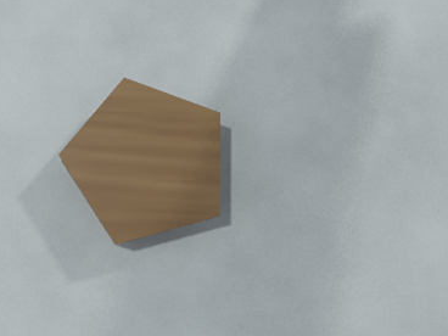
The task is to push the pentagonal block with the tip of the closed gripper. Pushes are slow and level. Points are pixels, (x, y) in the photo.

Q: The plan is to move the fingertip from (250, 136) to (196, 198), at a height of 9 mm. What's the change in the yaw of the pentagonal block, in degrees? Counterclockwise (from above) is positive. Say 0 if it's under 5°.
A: -26
